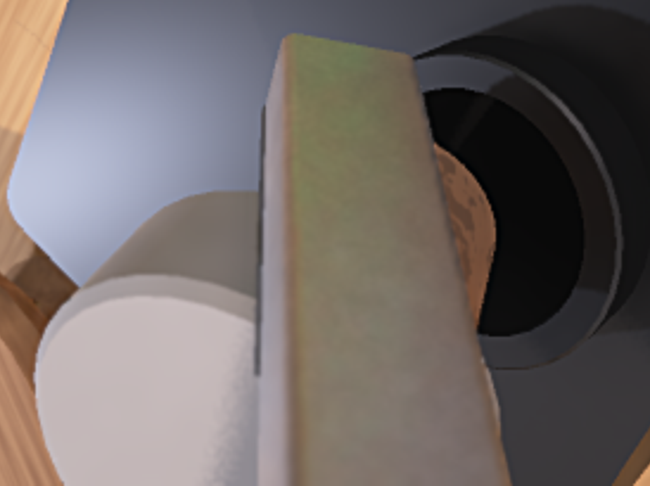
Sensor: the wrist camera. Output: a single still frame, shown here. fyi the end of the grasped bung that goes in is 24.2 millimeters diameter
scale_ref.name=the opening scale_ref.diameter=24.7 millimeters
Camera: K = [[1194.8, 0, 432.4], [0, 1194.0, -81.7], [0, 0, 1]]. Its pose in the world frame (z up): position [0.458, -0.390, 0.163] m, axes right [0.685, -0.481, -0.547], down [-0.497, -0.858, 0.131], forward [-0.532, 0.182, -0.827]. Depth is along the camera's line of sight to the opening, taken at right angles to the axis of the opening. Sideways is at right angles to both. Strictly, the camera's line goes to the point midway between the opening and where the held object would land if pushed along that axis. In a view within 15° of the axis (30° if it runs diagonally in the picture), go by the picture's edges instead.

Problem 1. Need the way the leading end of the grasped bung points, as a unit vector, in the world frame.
[-0.02, 0.30, -0.95]
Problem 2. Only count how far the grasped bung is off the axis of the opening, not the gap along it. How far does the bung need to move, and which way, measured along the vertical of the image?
3 mm toward the bottom
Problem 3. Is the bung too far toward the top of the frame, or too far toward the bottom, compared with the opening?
Too far toward the top
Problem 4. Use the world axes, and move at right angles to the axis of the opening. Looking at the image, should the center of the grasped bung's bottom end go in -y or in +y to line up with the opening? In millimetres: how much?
-y, 3 mm
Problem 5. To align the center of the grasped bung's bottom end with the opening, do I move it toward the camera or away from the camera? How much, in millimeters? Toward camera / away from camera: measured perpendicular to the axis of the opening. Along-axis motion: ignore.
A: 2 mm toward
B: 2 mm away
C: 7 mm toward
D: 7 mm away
A
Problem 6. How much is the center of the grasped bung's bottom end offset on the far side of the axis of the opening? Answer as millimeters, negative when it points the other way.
2
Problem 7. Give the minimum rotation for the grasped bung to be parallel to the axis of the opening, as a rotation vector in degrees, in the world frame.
[-17, -1, 0]
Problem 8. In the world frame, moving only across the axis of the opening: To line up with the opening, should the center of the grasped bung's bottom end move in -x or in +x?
+x
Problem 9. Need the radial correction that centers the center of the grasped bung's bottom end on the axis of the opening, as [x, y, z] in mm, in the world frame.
[2.5, -3.0, 0.0]
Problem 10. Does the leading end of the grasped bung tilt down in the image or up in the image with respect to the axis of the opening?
up
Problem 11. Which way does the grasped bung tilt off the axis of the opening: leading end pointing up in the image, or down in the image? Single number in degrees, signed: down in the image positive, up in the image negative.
-17
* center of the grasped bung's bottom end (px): (403, 214)
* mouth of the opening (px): (469, 212)
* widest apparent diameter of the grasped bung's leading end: 196 px
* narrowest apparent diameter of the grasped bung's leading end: 145 px
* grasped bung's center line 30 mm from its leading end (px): (243, 453)
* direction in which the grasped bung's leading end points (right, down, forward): [0.37, -0.37, 0.85]
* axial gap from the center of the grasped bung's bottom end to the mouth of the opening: 6 mm
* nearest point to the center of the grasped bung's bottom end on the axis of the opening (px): (436, 233)
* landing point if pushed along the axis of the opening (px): (436, 194)
